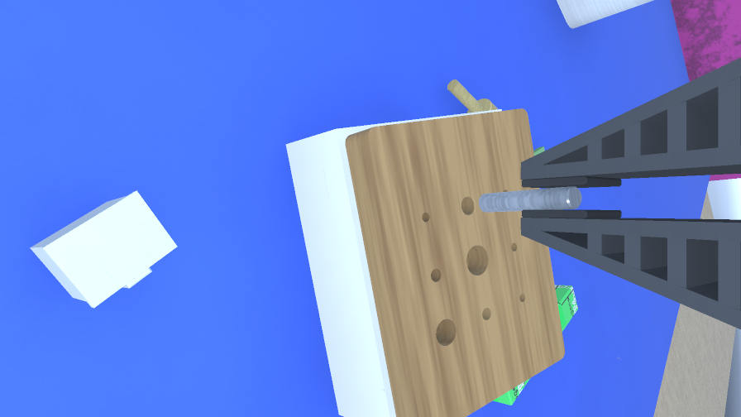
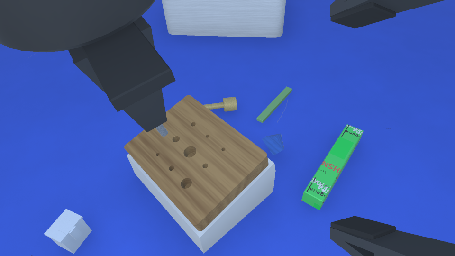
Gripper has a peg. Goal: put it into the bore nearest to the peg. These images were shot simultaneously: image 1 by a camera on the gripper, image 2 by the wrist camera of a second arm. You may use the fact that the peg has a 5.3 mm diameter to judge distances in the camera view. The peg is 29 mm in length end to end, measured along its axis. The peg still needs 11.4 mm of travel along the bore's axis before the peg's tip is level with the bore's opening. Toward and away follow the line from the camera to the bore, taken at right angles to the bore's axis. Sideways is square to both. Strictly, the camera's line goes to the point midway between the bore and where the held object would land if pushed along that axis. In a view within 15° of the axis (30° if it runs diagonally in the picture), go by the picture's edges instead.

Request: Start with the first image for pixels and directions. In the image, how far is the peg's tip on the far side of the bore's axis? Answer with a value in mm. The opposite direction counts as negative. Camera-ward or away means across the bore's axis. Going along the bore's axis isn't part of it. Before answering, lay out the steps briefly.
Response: The first image: tip at x=484, y=203, bore at x=468, y=205
The second image: tip at x=164, y=133, bore at x=175, y=138
Let g be the gap along the axis, d the offset away from the first image's camera, and s the offset downward in the first image
s ≈ -0.5 mm
In the first image it looks 4.6 mm out along the axis: 0.7 g + 0.71 d = 4.6
In the second image it looks -4.9 mm across the axis (right is positive): 1.0 d + 0.08 s = -4.9
Solving: g = 11.5 mm, d = -4.9 mm
So: -4.9
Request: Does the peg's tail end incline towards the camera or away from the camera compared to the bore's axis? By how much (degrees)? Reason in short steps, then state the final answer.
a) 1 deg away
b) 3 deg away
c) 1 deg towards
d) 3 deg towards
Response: Tip at x=484, y=203
20 mm back along its center line: x=542, y=199
If it were straight, that would be at x=545, y=199
The difference has a component of 3.0 px towards the camera
At about 2.61 px/mm, that's 3.0 / 2.61 = 1.1 mm
Its tail end leans asin(1.1 / 20) = 3° that way, so its tip points away from the camera
So: d
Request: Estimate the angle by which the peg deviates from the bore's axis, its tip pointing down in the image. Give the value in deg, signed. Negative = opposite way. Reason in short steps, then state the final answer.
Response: Tip at x=484, y=203
20 mm back along its center line: x=542, y=199
If it were straight, that would be at x=545, y=199
The difference has a component of 0.0 px up in the image
At about 4.07 px/mm, that's 0.0 / 4.07 = 0.0 mm
Its tail end leans asin(0.0 / 20) = 0° that way
So: 0
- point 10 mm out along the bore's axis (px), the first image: x=493, y=204
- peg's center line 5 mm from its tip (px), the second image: x=161, y=129
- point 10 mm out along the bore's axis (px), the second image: x=171, y=131
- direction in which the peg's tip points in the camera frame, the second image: [0.24, 0.54, 0.81]
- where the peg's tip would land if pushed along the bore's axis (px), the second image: x=170, y=142
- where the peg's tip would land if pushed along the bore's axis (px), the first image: x=456, y=204
